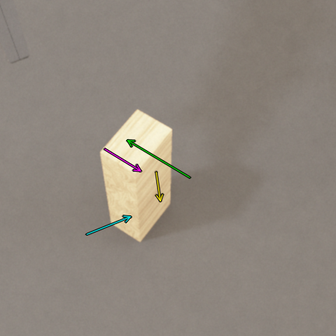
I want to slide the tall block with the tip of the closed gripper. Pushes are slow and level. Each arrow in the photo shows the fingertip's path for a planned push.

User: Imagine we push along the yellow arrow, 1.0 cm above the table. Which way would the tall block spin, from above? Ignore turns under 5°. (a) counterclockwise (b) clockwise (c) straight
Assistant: b
